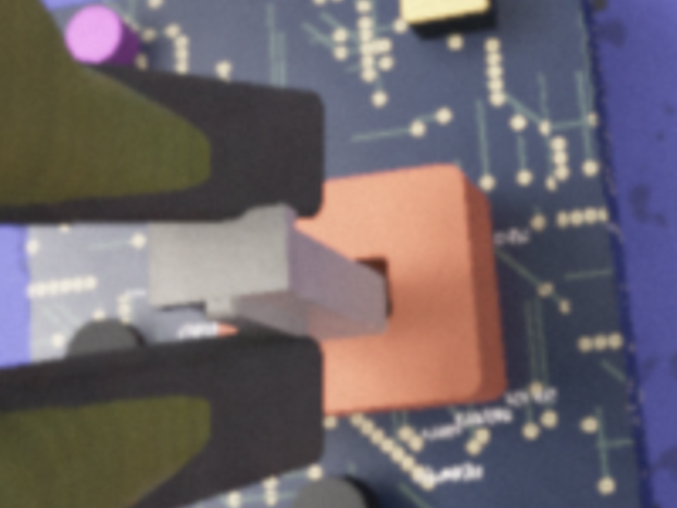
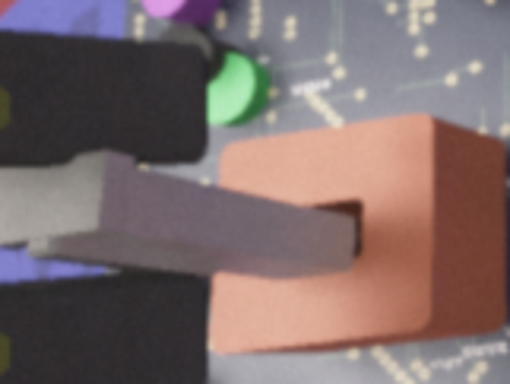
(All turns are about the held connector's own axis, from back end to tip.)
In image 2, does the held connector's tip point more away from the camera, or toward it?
away
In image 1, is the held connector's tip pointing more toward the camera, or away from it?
away
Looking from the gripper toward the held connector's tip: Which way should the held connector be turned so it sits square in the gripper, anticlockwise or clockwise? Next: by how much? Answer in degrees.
8° clockwise
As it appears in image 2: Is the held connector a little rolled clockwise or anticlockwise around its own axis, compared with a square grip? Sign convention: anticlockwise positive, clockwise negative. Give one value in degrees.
+8
